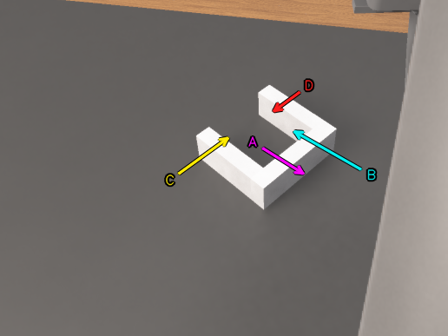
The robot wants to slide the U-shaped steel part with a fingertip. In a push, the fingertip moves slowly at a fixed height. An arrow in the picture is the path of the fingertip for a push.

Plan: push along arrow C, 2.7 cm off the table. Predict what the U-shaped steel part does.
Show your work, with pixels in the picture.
The push goes from (179, 173) to (227, 138).
In the picture, it goes mostly right.
The center of mass is at (274, 148). Projected to the push's height, it's at (274, 142).
The push's line passes above the center of mass.
Pushing right, above the center of mass, turns it clockwise.
Answer: It slides, and turns clockwise by about 15° (seen from above).
